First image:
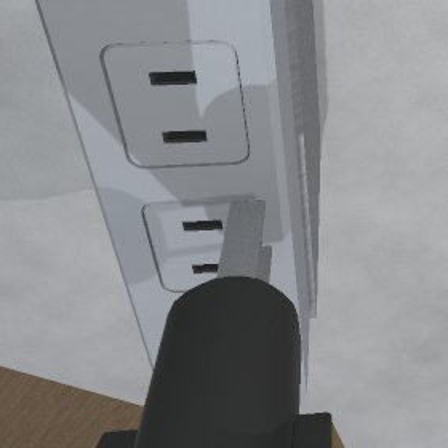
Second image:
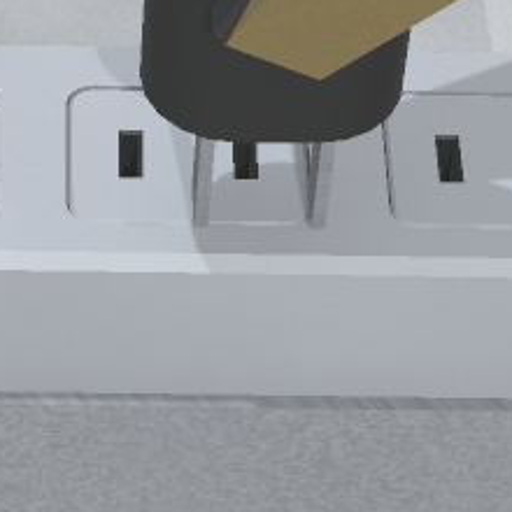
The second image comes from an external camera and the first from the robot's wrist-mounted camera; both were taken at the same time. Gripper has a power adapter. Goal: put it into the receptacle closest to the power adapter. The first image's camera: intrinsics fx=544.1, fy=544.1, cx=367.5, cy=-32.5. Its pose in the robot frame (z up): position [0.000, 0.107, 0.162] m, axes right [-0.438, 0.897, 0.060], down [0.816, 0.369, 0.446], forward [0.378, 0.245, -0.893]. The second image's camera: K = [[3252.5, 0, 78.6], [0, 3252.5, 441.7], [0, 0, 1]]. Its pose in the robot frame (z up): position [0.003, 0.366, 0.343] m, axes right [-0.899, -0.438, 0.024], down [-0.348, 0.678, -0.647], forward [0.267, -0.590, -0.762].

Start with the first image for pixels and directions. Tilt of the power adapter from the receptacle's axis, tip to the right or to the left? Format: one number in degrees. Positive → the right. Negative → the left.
0

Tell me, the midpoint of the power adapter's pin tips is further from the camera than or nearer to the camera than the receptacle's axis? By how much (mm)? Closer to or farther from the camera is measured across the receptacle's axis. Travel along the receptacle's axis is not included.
9.4 mm nearer

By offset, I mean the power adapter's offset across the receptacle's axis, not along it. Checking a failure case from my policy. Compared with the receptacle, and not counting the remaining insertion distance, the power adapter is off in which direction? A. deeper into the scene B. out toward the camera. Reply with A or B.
B

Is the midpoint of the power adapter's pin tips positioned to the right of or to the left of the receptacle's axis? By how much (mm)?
7.8 mm right
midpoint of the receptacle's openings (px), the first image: [207, 247]
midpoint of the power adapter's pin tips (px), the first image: [252, 225]
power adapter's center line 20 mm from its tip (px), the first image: [237, 335]
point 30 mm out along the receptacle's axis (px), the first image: [166, 429]
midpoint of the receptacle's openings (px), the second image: [188, 154]
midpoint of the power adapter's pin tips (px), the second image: [257, 209]
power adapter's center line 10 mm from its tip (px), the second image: [264, 144]
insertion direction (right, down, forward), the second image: [-0.02, 0.65, 0.76]
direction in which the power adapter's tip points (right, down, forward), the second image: [-0.03, 0.64, 0.77]
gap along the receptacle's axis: 1.4 mm
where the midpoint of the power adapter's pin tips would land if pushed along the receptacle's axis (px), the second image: [257, 218]
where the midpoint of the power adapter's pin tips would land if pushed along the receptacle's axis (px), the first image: [253, 219]

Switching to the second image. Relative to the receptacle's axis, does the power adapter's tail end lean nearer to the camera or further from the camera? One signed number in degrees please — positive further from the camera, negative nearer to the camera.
-1
